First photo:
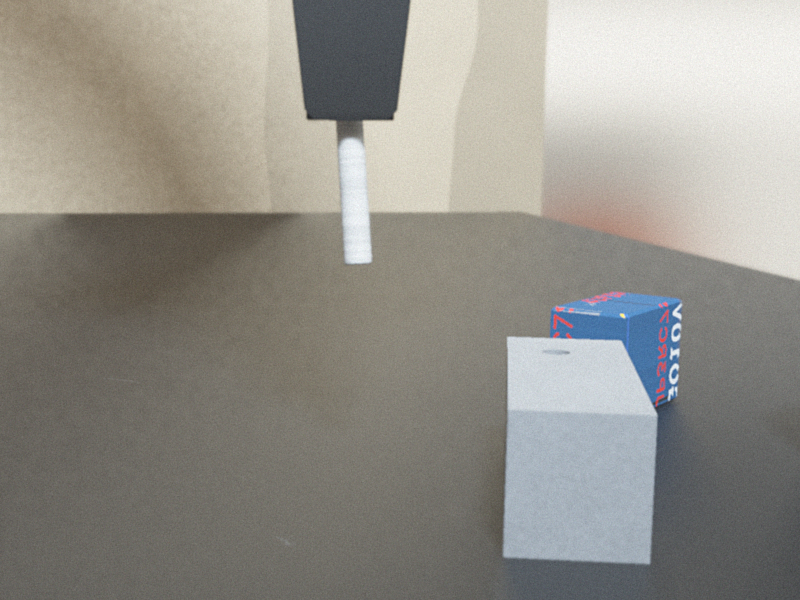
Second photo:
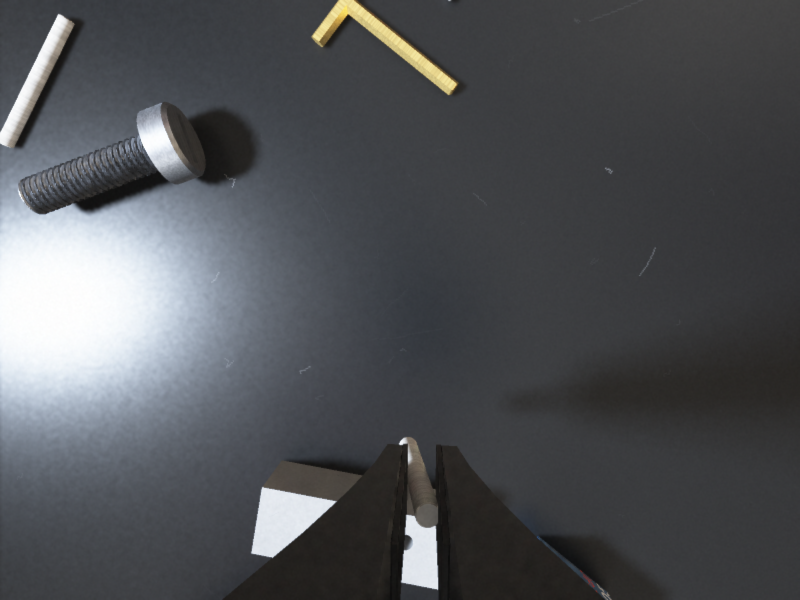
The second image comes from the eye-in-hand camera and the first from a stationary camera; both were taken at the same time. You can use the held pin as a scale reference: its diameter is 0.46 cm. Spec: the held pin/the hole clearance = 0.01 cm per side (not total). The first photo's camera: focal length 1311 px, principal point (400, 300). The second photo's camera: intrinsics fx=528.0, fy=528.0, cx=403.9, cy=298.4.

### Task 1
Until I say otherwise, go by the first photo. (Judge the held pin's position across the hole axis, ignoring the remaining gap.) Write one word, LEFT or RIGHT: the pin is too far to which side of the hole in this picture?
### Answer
LEFT
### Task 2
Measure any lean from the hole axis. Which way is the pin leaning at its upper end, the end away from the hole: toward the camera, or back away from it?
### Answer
Back away from it
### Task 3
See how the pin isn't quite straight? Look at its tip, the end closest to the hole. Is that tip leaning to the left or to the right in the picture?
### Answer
Right
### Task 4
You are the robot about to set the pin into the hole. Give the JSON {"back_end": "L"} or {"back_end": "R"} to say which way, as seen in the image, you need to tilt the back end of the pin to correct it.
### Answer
{"back_end": "R"}
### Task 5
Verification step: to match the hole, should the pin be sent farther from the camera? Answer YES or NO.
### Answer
YES
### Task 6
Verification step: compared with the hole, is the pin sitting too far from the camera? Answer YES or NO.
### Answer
NO
